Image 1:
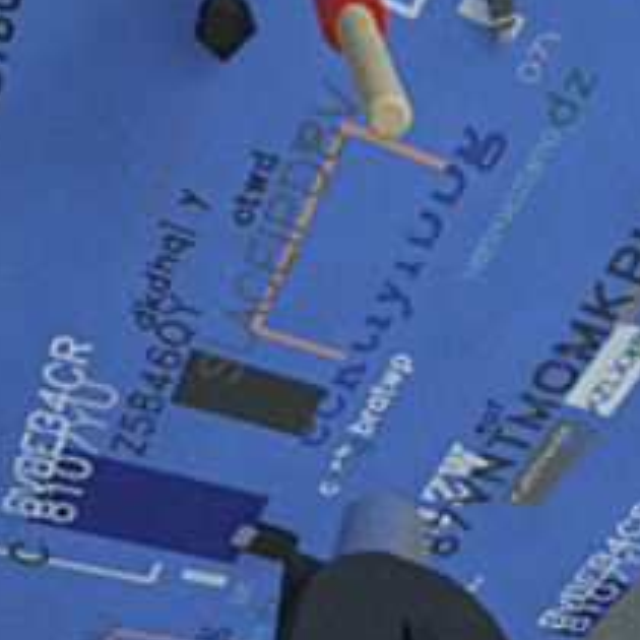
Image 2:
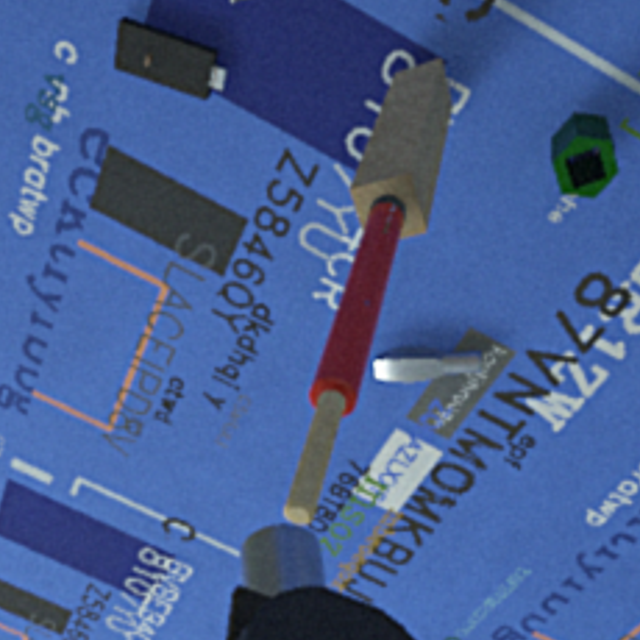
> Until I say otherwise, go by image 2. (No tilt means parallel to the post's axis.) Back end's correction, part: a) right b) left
b
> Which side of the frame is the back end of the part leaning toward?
Right
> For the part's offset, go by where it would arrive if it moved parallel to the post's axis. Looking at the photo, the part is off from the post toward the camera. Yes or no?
Yes
